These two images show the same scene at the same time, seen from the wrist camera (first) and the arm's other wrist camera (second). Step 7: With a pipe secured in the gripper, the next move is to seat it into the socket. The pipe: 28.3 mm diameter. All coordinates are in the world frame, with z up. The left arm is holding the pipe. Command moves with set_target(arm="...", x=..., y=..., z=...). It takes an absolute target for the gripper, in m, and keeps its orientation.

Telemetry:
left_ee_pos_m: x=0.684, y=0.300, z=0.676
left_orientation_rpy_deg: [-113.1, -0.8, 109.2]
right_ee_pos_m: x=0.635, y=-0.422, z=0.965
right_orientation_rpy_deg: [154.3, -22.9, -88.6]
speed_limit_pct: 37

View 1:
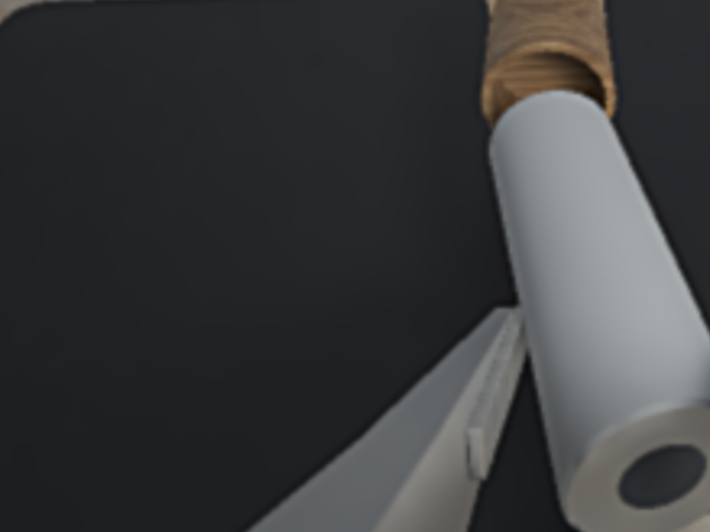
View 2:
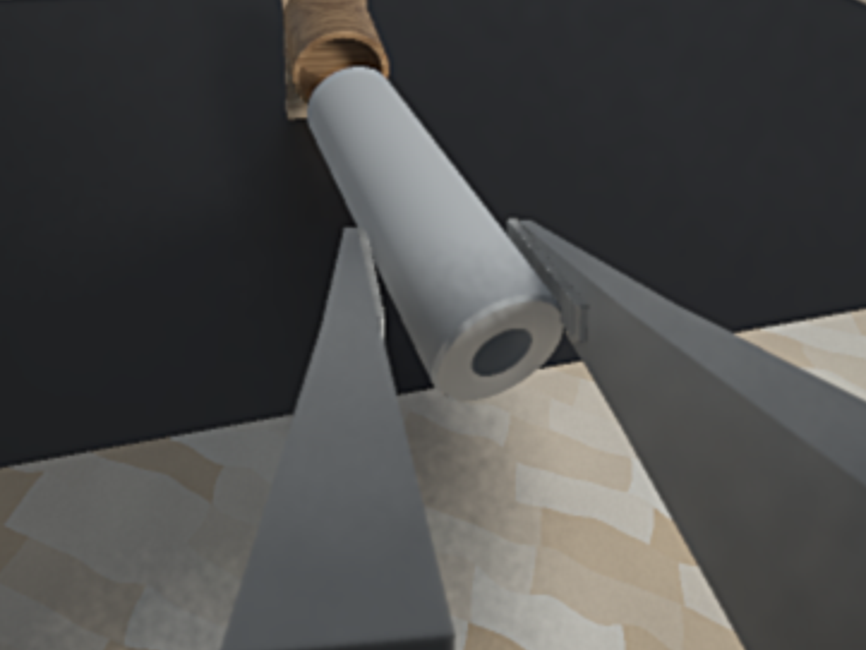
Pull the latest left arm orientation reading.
[-113.1, -0.8, 109.2]
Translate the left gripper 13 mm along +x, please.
set_target(arm="left", x=0.697, y=0.300, z=0.676)
